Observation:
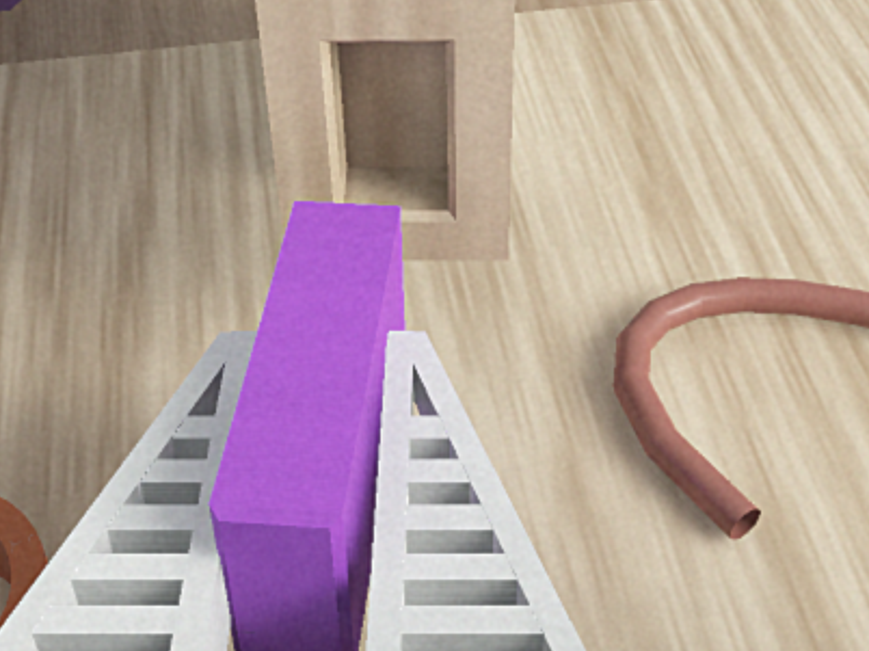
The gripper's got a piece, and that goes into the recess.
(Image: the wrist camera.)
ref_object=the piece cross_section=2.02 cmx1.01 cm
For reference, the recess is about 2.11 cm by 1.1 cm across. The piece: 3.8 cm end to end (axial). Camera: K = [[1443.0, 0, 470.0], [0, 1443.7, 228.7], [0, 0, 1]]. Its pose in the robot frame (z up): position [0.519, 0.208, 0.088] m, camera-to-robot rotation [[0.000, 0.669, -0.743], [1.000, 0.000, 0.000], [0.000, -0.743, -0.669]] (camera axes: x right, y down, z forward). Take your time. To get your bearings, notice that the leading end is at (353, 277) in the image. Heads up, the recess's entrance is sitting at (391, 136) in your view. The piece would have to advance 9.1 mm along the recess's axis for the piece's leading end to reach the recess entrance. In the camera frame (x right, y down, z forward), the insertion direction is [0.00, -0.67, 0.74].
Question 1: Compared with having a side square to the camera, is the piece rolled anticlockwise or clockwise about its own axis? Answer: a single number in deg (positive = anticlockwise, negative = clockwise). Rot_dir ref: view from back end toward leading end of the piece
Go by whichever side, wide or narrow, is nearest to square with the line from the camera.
12

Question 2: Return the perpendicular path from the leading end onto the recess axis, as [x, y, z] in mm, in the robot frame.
[0.0, 3.7, 10.6]

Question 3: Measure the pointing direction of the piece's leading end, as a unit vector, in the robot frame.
[-1.00, 0.08, -0.05]

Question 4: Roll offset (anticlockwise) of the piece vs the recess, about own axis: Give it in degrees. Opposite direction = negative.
0

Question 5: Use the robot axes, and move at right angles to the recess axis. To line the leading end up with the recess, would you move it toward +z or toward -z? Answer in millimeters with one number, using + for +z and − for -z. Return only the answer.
10.6

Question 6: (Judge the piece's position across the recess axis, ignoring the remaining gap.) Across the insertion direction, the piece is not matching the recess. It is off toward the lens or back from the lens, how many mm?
Back from the lens, 11.0 mm.

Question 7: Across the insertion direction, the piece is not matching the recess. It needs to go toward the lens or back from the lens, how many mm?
Toward the lens, 11.0 mm.

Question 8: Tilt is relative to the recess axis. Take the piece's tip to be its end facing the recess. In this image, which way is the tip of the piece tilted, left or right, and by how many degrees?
Right, 5 degrees

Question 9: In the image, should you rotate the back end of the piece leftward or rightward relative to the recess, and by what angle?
Rightward, 5°

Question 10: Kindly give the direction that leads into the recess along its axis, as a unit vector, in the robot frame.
[-1.00, 0.00, 0.00]

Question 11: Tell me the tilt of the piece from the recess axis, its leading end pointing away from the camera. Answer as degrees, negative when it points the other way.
2

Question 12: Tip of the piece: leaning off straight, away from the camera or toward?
Away

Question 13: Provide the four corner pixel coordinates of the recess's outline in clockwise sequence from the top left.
(328, 47), (446, 47), (448, 216), (342, 216)

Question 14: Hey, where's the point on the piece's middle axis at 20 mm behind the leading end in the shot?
(321, 427)

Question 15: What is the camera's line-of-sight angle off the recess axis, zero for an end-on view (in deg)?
38

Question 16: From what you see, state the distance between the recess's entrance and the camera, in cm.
14.3 cm

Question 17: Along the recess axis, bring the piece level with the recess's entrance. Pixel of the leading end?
(359, 216)

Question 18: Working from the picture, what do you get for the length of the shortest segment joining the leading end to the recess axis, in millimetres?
11.3
